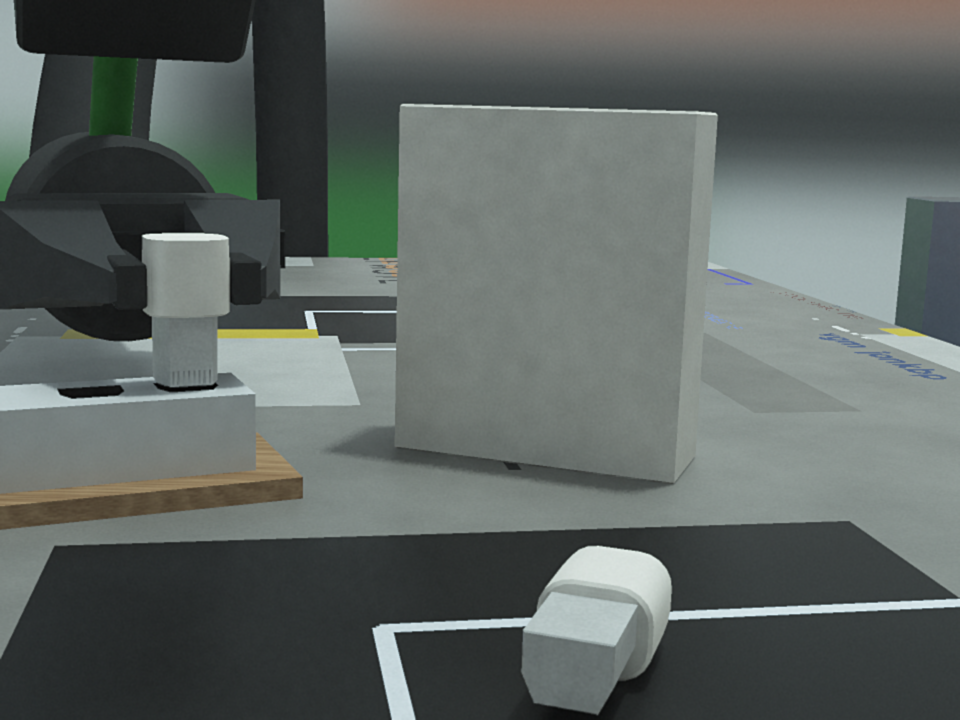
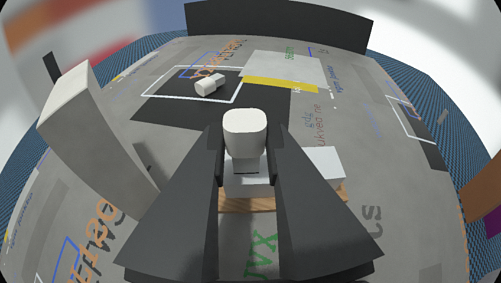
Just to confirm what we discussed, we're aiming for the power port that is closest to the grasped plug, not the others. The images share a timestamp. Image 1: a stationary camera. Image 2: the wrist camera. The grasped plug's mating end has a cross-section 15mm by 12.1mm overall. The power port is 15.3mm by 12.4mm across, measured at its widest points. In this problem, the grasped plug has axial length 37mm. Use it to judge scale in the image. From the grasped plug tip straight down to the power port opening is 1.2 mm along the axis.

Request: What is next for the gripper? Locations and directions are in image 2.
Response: It's lined up and straight, so slide it straight in.
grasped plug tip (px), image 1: [187, 381]
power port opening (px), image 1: [187, 386]
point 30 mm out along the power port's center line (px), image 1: [185, 268]
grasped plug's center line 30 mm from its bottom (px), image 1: [185, 263]
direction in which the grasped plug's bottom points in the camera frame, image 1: [-0.04, 0.98, 0.19]
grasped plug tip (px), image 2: [246, 164]
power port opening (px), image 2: [246, 165]
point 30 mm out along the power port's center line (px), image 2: [245, 131]
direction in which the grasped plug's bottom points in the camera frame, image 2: [0.00, 0.67, 0.74]
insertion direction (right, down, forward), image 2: [0.00, 0.67, 0.74]
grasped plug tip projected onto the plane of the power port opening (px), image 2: [246, 165]
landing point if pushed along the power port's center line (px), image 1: [187, 386]
